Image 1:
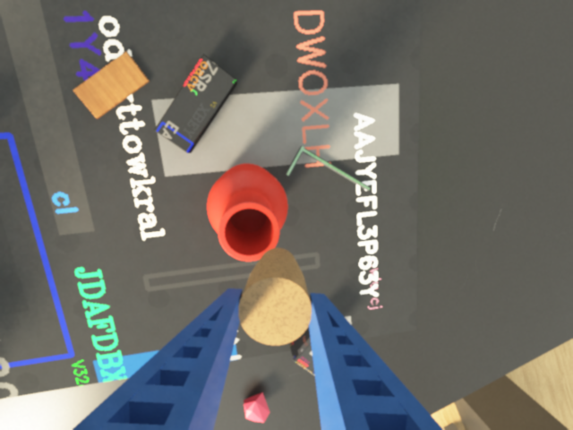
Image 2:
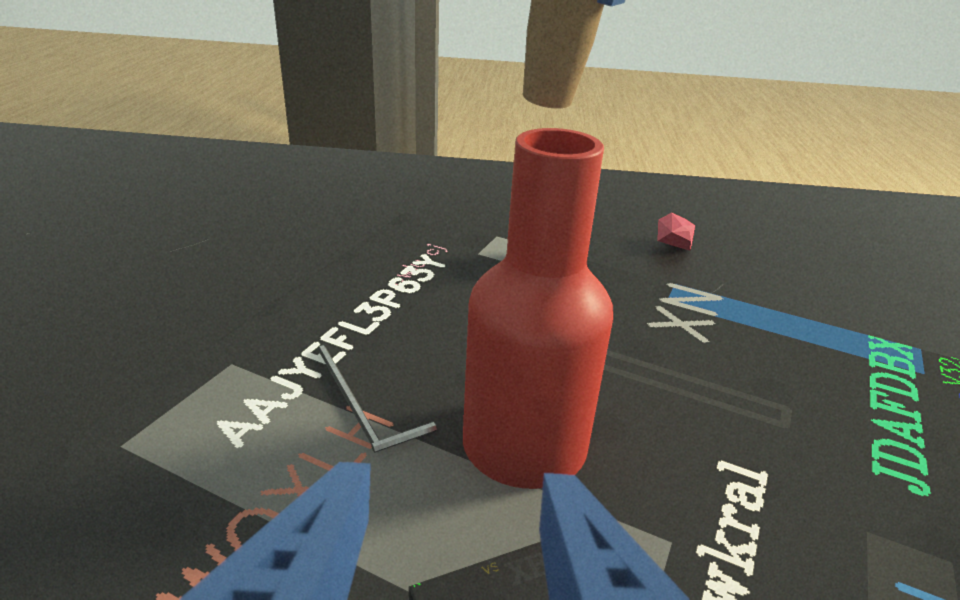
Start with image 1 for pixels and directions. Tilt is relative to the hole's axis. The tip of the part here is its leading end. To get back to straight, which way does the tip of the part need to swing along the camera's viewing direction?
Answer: Toward the camera
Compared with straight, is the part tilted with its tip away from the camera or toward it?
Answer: It's tilted with its tip away from the camera.
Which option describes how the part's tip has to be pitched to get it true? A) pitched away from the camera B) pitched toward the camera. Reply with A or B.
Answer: B
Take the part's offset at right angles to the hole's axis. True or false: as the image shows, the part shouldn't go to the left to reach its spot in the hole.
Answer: False
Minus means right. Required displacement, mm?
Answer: 9 mm
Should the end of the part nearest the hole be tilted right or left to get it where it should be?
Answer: left
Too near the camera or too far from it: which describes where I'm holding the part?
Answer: Too far from it.
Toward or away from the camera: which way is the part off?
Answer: Away from the camera
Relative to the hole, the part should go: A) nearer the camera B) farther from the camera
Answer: A
